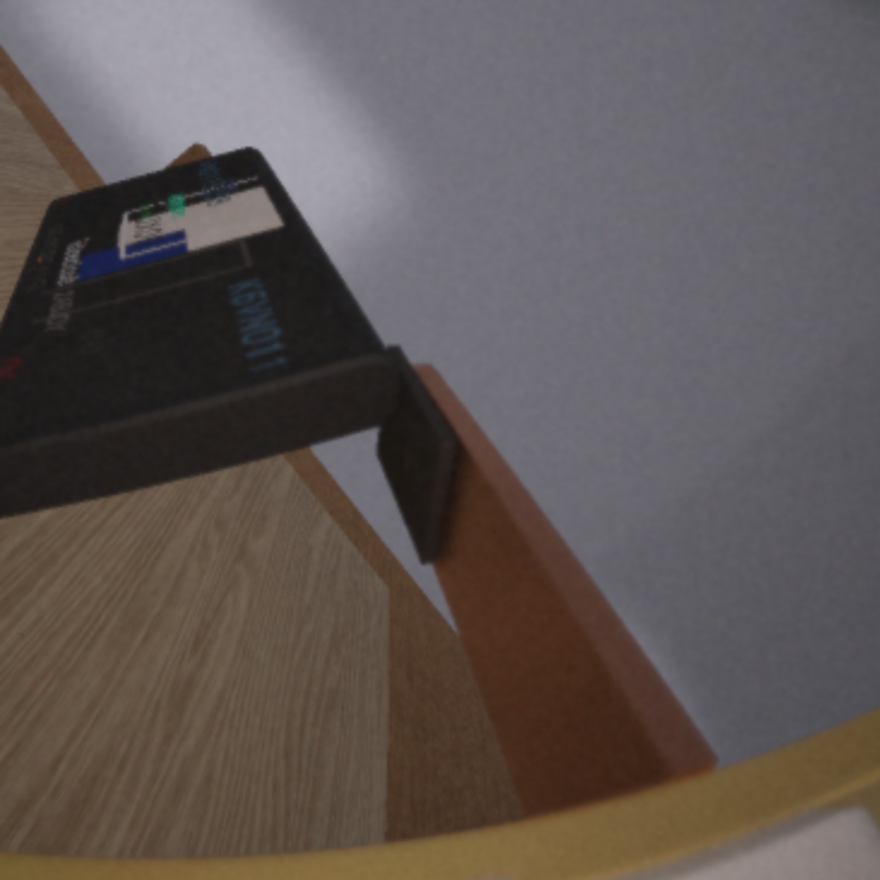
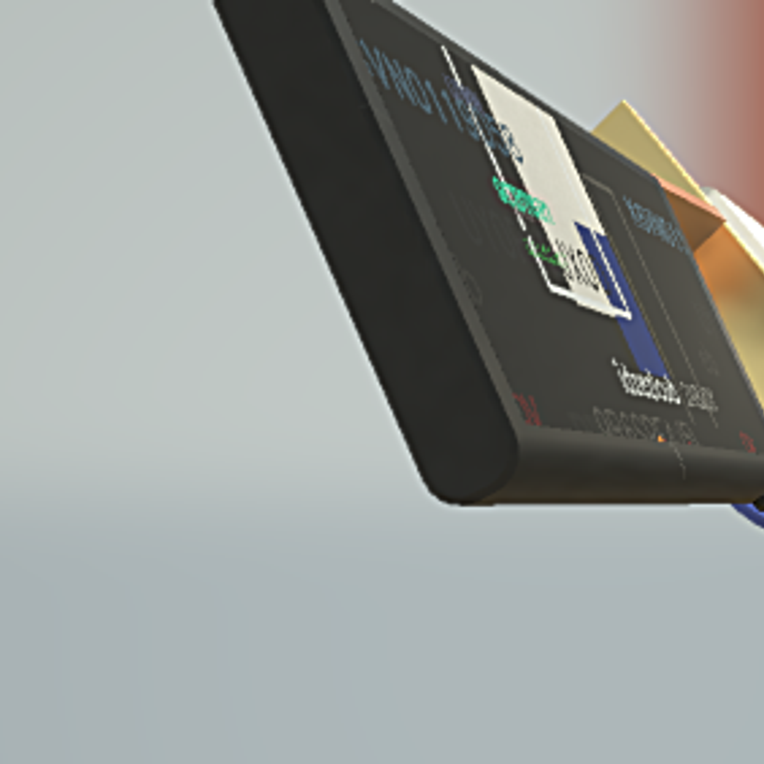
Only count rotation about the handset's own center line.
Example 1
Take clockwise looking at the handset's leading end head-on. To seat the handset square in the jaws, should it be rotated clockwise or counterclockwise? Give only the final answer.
counterclockwise
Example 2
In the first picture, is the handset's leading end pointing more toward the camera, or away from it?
away
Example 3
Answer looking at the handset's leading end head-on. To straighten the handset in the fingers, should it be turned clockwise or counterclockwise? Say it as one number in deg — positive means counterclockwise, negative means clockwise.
15
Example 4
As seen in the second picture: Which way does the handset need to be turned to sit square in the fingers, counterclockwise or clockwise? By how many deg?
counterclockwise, 15°
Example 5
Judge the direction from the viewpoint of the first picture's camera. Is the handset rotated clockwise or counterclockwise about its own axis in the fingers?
counterclockwise
